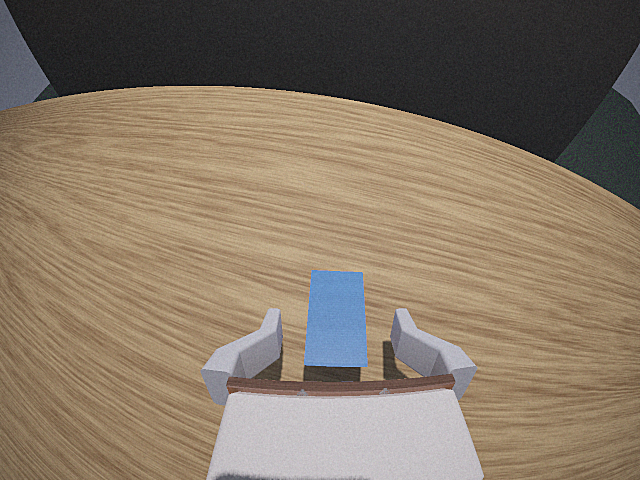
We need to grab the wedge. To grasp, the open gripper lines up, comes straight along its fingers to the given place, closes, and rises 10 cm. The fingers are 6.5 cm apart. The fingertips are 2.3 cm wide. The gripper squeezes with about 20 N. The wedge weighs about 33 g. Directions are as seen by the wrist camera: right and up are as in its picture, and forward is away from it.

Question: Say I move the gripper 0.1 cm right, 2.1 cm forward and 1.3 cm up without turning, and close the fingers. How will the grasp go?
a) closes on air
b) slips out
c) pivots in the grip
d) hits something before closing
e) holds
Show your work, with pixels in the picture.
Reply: Open fingertips: (286, 295) and (386, 295)
Their height above the table: 1.6 cm
Way in: clear.
The fingers overlap it by 1.7 cm from their tips.
Width at the pads: 3.6 cm
Once gripped, the pads press on it head-on.
Weight: about 33 g
Center of mass: (335, 329)
The pads can hold that.
Answer: e

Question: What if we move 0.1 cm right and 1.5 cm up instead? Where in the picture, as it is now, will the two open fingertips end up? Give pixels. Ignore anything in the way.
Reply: (282, 299) and (395, 299)

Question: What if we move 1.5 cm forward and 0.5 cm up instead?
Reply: (284, 310) and (386, 310)
